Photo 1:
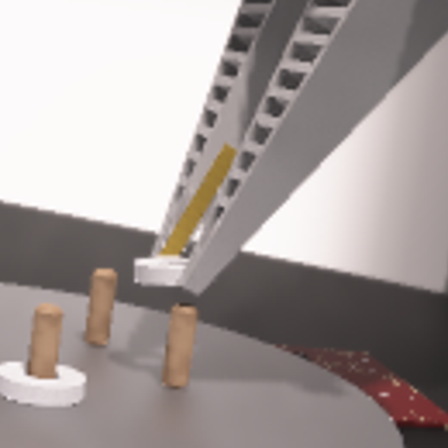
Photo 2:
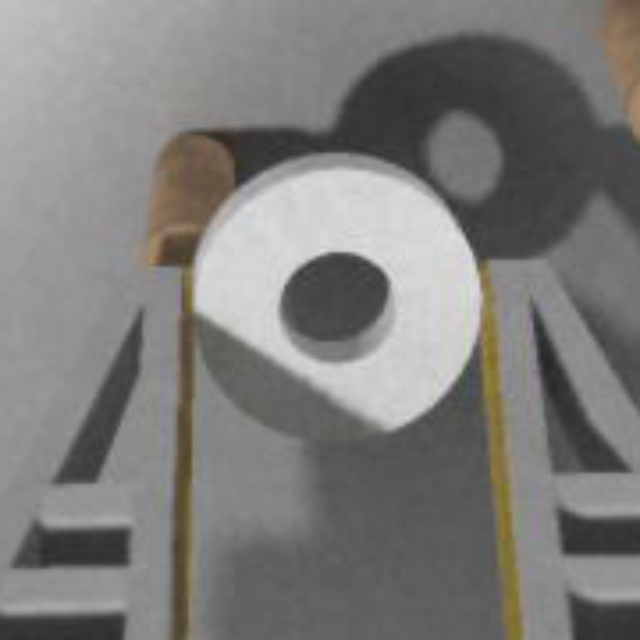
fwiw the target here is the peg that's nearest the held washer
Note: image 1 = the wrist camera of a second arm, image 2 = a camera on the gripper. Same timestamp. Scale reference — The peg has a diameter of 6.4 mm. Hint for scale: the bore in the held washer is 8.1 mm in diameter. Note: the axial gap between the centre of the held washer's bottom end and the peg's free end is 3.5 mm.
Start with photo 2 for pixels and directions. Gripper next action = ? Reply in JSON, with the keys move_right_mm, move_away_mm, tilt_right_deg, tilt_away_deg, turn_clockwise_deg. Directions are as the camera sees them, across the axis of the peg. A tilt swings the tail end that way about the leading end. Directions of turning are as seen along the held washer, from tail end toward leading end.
{"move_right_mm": -10.4, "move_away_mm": 0.7, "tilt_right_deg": -4, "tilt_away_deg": 6, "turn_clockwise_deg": 0}
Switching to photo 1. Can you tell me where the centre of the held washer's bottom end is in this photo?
(174, 280)
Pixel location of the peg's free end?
(185, 305)
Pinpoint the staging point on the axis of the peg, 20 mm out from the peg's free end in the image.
(198, 220)
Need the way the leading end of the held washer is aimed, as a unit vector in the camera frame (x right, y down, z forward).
[-0.03, 0.98, 0.19]
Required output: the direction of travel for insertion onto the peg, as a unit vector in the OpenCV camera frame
[-0.15, 0.96, 0.23]
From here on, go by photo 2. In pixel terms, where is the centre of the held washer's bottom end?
(332, 287)
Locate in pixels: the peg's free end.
(185, 271)
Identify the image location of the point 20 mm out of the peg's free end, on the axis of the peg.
(173, 402)
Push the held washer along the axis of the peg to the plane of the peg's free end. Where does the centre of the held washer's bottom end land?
(331, 267)
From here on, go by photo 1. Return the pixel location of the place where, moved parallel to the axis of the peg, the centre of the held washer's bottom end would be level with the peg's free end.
(172, 294)
